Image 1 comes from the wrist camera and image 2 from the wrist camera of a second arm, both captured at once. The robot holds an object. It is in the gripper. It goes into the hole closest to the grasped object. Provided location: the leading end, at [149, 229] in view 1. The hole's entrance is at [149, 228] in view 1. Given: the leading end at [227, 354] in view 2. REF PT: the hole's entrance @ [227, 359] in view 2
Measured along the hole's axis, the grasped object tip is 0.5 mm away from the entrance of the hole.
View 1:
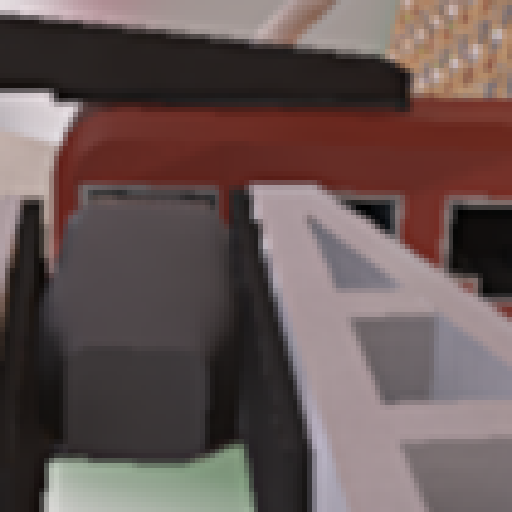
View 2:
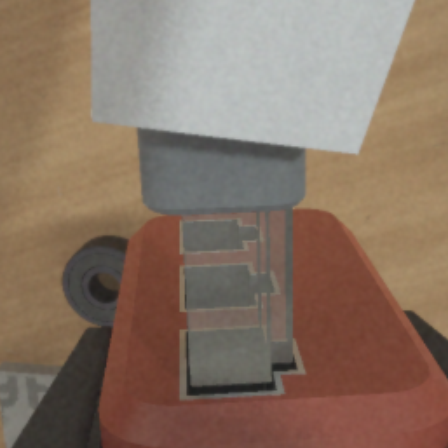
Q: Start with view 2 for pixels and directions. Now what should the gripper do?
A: It's lined up and straight, so slide it straight in.
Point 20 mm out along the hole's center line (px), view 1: [144, 289]
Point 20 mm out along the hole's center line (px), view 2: [220, 134]
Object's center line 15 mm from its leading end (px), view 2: [221, 190]
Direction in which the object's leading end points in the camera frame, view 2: [0.02, 0.93, 0.37]
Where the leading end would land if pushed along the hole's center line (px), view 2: [227, 359]
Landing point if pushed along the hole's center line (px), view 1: [149, 228]
